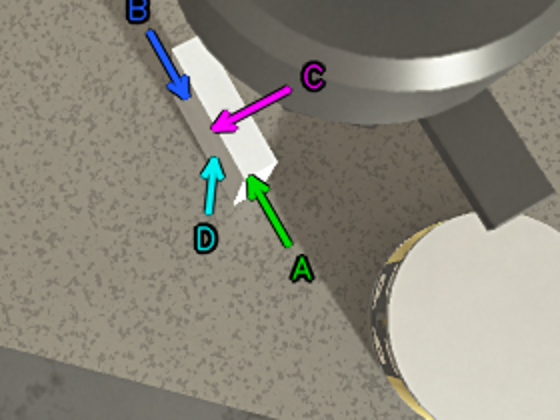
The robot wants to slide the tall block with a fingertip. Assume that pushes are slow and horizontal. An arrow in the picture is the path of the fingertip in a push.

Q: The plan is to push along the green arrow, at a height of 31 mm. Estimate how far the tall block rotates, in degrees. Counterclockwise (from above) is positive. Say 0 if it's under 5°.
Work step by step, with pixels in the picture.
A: The push goes from (288, 244) to (250, 179).
In the picture, it goes mostly up.
The center of mass is at (219, 126).
The push's line passes through the center of mass.
Pushing up, through the center of mass, slides it with almost no turn.
Answer: 0
